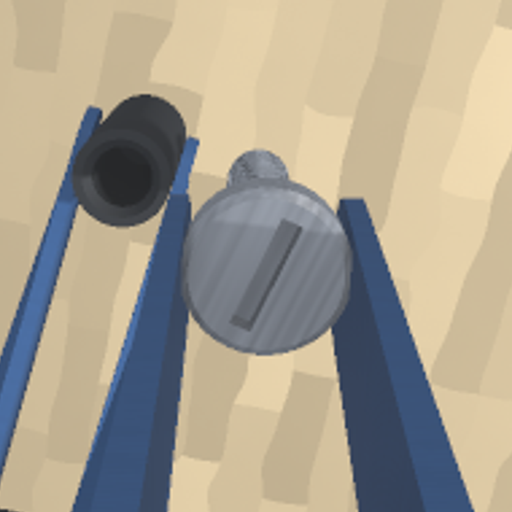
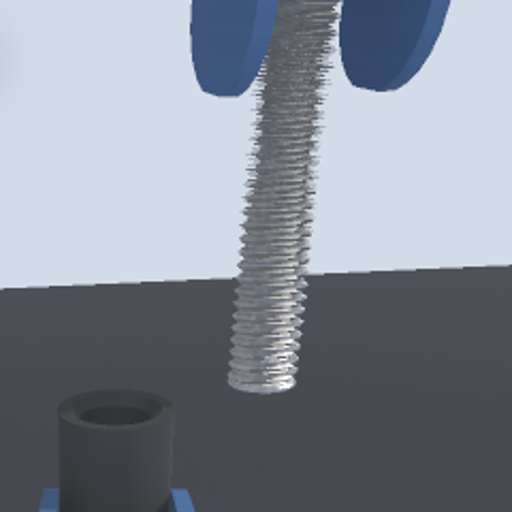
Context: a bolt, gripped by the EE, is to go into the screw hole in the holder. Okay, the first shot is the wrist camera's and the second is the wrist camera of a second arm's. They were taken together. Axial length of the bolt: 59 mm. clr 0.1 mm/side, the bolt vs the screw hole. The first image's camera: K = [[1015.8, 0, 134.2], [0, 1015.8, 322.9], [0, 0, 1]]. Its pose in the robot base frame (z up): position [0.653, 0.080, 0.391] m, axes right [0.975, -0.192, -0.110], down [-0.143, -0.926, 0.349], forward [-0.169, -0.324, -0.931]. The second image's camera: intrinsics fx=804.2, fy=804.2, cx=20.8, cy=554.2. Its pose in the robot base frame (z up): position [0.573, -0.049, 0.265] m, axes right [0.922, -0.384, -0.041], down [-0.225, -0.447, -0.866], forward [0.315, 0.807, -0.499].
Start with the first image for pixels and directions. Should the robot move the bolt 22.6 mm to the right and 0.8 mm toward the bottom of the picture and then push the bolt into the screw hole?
No. That move goes the wrong way. Swing the bolt's rear end 2° toward the bottom of the picture, pivoting on its tip. Move the bolt 22.6 mm to the left and 0.8 mm toward the bottom of the picture. Then push it straight in.
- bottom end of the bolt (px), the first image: (257, 178)
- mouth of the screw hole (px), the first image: (121, 179)
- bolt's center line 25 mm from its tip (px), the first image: (260, 210)
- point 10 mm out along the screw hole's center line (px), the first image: (113, 193)
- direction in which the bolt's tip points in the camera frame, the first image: [0.10, -0.31, 0.94]
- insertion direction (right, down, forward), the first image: [0.11, -0.35, 0.93]
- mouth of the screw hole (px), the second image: (115, 408)
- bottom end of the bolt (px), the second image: (260, 384)
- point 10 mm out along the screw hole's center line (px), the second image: (116, 338)
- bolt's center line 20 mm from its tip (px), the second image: (275, 240)
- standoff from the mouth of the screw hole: 0.9 mm
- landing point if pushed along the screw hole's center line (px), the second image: (260, 390)
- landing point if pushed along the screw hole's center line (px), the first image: (257, 177)

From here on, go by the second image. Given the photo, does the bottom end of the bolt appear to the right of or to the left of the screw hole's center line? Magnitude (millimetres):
right, 20.5 mm

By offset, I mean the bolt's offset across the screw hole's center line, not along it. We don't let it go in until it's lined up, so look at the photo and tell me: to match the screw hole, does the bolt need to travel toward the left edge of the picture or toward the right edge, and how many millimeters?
Toward the left edge, 20.5 mm
